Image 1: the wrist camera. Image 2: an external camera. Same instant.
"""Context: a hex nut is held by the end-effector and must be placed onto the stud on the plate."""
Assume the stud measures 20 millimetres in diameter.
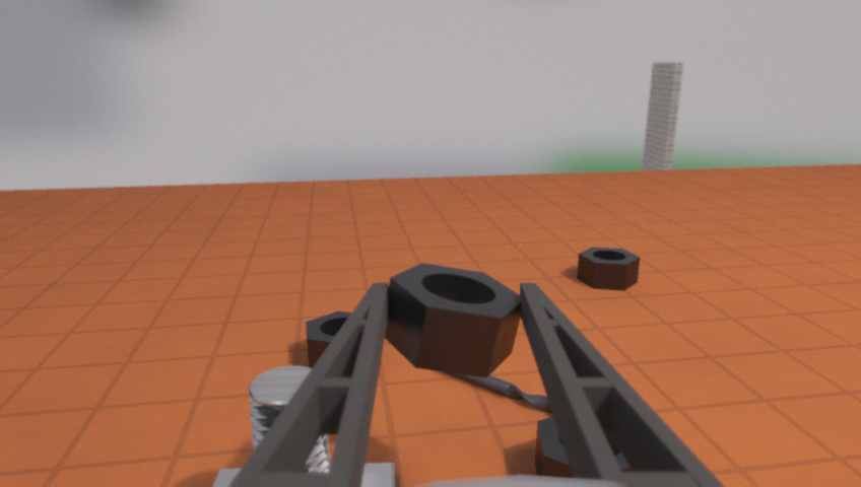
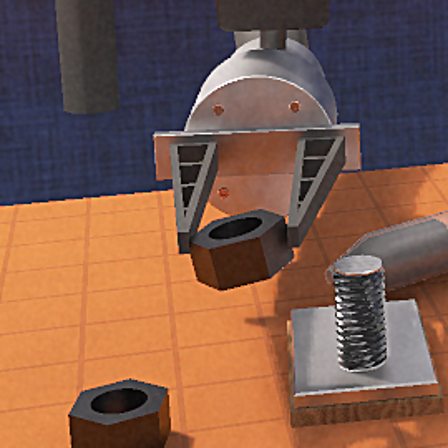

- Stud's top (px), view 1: [286, 382]
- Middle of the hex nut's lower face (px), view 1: [446, 344]
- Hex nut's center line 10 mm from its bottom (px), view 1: [453, 311]
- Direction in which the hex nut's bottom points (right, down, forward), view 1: [-0.18, 0.94, 0.29]
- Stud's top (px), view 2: [358, 263]
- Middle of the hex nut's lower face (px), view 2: [246, 269]
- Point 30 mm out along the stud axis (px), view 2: [355, 189]
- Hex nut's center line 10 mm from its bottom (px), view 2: [240, 245]
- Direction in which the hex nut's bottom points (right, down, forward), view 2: [0.19, 0.95, 0.24]
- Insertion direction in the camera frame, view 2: [0.01, 0.98, 0.22]
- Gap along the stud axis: 5 mm
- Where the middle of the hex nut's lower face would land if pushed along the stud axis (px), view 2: [247, 281]
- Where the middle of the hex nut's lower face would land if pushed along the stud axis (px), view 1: [446, 359]
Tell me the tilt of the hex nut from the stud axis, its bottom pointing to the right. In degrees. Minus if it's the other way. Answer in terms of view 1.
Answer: -10
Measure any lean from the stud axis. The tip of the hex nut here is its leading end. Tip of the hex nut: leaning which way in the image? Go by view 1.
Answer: Left
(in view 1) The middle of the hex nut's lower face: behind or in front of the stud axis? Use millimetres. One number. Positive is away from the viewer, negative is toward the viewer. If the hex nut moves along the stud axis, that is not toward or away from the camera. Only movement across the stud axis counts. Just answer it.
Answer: 8
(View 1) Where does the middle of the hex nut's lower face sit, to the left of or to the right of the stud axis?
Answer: Right
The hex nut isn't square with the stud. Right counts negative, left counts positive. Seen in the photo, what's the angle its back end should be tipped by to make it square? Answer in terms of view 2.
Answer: -10°
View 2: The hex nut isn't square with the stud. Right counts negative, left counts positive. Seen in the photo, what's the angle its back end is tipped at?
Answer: 10°
